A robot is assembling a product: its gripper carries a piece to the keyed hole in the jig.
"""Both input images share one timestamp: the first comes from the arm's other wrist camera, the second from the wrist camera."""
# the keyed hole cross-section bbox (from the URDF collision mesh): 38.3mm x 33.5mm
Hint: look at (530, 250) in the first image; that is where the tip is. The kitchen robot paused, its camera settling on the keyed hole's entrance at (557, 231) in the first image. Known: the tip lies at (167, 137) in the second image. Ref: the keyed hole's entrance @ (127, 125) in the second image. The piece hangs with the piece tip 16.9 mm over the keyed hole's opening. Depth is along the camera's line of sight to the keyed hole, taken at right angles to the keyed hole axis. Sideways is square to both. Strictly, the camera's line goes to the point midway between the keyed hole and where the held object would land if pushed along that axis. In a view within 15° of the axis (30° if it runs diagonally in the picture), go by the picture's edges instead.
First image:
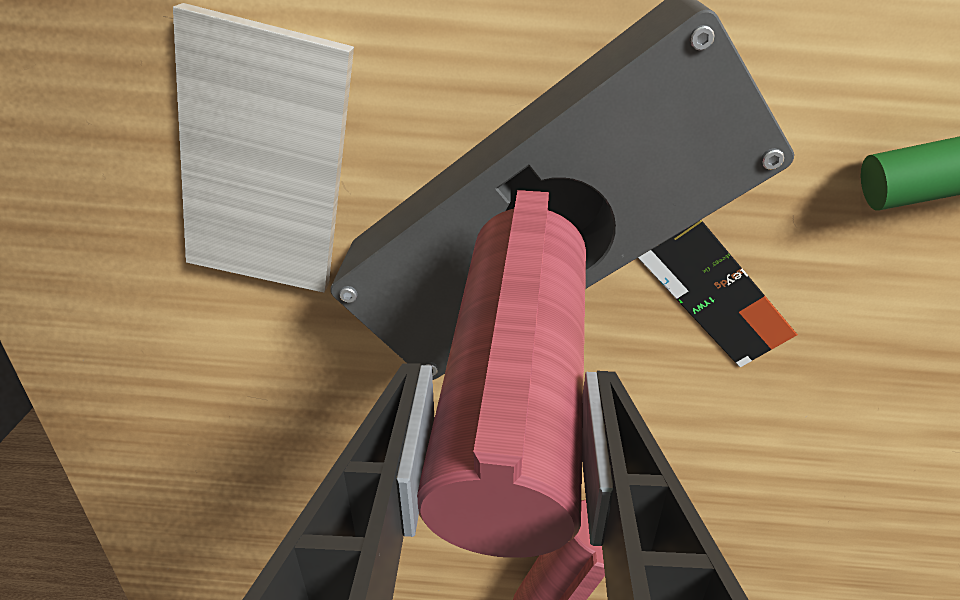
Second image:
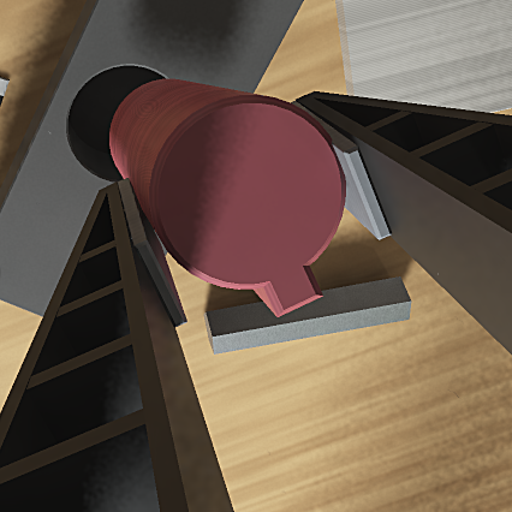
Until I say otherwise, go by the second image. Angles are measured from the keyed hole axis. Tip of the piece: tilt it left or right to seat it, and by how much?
Right by 4°

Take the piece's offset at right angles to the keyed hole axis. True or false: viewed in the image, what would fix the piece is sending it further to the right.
False

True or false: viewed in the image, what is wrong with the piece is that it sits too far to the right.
True

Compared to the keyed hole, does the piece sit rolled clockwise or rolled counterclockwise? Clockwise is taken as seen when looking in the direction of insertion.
Clockwise

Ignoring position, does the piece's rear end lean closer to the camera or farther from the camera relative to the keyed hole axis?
Closer

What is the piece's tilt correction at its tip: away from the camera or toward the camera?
The tip needs 9° toward the camera.
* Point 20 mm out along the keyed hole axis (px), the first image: (560, 266)
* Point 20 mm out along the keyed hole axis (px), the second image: (135, 145)
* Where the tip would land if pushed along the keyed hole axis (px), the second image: (158, 120)
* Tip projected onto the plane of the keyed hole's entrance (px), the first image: (529, 222)
